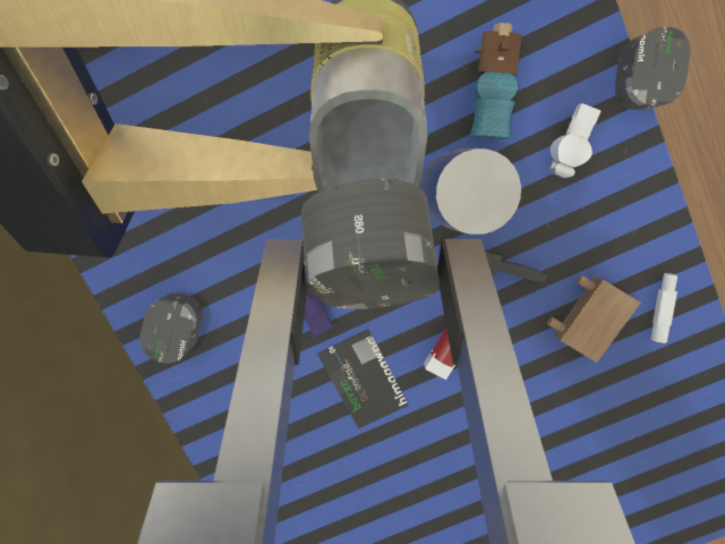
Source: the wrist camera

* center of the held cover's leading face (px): [368, 218]
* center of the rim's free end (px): [367, 158]
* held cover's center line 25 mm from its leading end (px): [376, 284]
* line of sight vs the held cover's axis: 66°
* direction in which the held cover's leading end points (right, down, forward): [-0.09, -0.95, 0.31]
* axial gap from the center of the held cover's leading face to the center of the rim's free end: 10.1 mm
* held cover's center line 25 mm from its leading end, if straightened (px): [369, 275]
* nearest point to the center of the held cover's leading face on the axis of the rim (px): [368, 179]
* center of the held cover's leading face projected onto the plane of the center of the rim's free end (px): [368, 197]
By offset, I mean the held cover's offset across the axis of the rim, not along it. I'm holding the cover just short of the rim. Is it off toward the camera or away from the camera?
It's off away from the camera.
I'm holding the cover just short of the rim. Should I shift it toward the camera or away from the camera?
I should shift it toward the camera.
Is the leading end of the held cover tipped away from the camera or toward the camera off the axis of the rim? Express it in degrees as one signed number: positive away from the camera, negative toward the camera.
-17
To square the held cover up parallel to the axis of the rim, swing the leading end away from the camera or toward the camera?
away
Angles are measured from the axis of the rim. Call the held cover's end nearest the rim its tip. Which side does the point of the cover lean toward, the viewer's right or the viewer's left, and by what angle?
The viewer's left, 5°
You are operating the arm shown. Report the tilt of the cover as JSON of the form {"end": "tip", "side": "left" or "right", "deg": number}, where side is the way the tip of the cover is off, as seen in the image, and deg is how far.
{"end": "tip", "side": "left", "deg": 5}
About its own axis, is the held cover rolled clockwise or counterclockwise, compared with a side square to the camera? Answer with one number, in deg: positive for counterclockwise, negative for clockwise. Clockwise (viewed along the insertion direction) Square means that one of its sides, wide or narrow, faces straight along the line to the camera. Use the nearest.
8
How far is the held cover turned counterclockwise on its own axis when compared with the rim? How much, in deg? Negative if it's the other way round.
12
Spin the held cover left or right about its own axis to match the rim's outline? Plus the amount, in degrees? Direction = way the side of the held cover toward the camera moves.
right, 12°
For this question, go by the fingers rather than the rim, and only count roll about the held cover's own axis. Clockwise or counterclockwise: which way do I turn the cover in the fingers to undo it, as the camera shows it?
clockwise
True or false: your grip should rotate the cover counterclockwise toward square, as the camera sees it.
False
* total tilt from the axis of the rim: 18°
